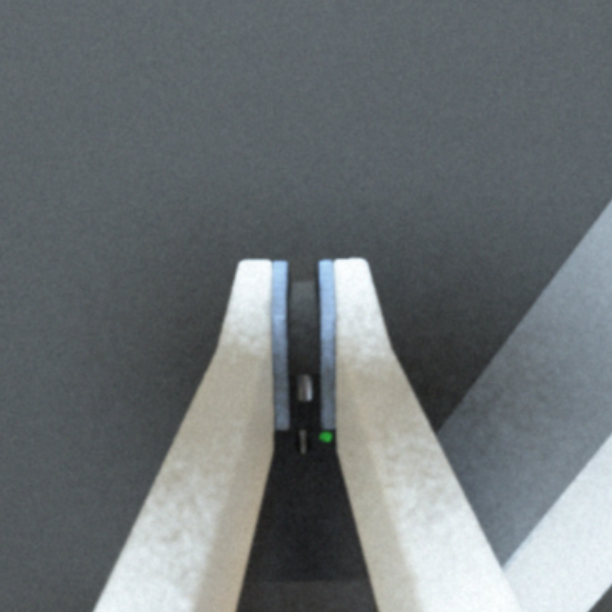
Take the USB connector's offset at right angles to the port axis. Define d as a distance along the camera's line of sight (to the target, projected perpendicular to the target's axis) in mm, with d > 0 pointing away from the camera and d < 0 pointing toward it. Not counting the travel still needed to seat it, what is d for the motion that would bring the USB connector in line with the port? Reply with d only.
-1
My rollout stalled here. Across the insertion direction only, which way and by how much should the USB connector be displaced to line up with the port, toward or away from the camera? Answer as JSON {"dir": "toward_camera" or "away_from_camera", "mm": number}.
{"dir": "toward_camera", "mm": 1}
